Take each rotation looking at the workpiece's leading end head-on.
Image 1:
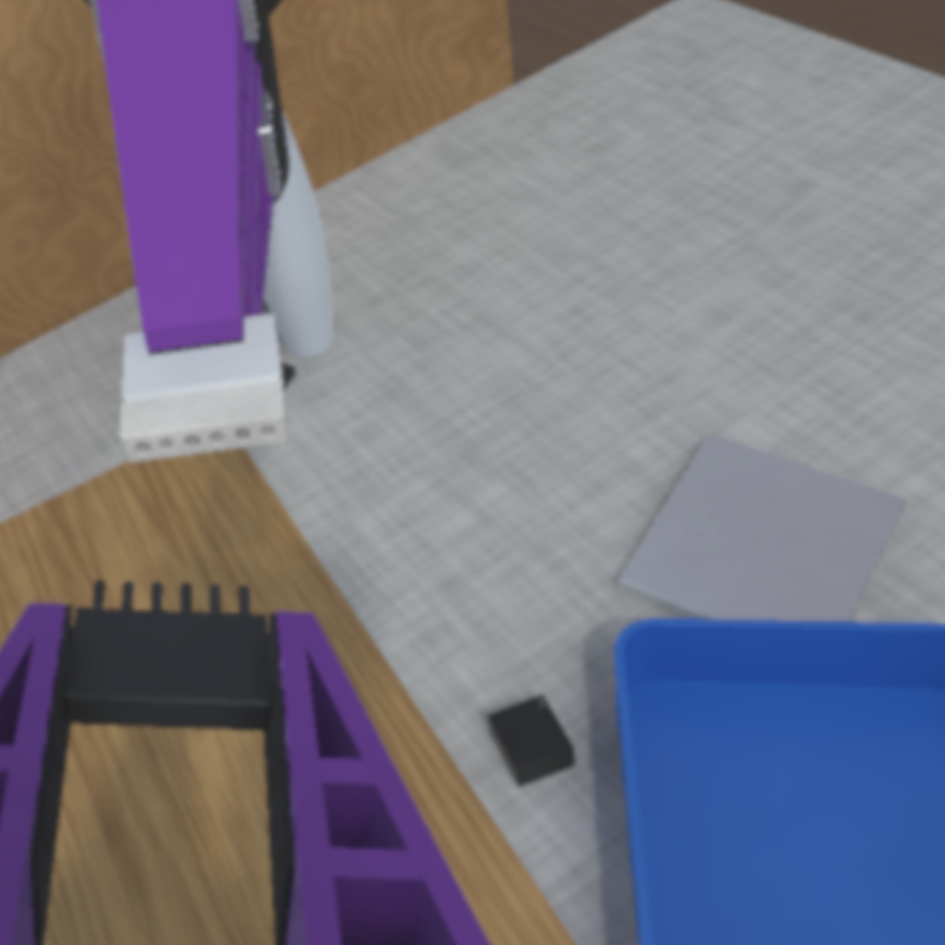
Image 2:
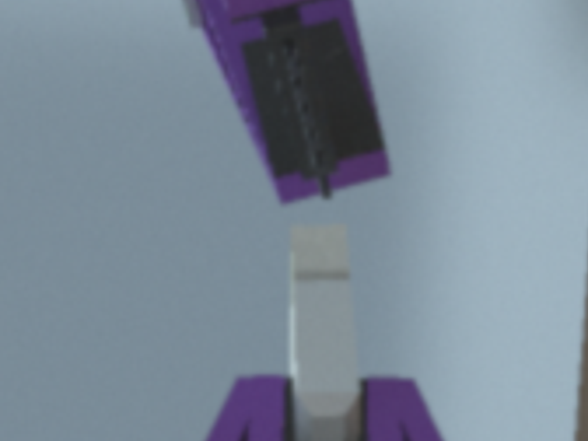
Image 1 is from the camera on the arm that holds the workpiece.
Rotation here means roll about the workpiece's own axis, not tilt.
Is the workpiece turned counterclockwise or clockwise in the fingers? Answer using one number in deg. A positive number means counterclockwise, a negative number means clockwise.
0
